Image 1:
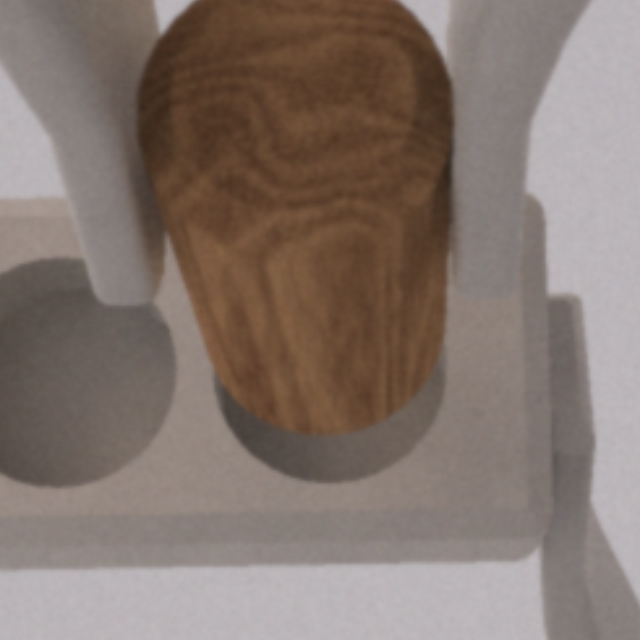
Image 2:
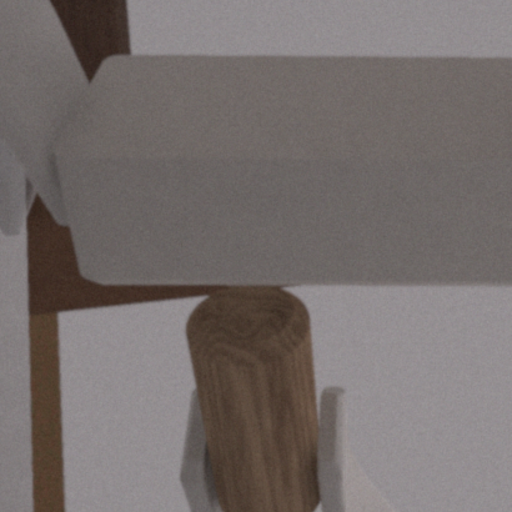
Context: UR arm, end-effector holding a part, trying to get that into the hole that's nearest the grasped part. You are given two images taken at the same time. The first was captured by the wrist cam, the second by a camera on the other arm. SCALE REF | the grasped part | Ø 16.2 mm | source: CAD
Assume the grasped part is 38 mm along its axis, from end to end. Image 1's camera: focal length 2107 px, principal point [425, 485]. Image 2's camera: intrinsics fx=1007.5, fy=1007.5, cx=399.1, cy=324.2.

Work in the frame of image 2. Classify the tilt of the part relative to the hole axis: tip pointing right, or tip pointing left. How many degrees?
Left, 1°
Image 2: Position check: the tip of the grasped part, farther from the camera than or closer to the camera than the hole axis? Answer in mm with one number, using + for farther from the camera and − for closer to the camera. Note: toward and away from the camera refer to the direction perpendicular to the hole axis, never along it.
0.3
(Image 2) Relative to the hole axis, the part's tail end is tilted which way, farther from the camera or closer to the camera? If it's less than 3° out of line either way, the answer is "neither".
Farther
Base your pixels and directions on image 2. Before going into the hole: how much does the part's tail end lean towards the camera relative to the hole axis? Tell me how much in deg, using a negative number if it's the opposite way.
-4
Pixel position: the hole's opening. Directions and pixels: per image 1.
[330, 367]
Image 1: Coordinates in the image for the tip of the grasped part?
[325, 326]
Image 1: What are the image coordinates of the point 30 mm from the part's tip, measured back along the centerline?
[301, 159]
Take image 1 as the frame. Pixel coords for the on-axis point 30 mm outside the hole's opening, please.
[315, 264]
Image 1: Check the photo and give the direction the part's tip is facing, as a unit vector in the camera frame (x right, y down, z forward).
[0.00, 0.23, 0.97]
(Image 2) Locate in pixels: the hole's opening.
[238, 234]
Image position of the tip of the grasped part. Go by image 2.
[246, 312]
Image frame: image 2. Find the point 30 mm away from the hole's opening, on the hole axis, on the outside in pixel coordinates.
[257, 416]
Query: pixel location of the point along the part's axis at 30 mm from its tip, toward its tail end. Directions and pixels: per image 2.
[267, 462]
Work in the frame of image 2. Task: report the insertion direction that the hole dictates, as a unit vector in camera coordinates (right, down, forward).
[0.01, -0.79, -0.61]
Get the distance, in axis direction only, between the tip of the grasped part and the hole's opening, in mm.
12.0 mm
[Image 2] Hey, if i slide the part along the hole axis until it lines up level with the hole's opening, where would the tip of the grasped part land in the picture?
[238, 233]
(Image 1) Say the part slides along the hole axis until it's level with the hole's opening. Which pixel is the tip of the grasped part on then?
[330, 363]
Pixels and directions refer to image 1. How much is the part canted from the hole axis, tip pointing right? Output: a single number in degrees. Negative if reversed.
1
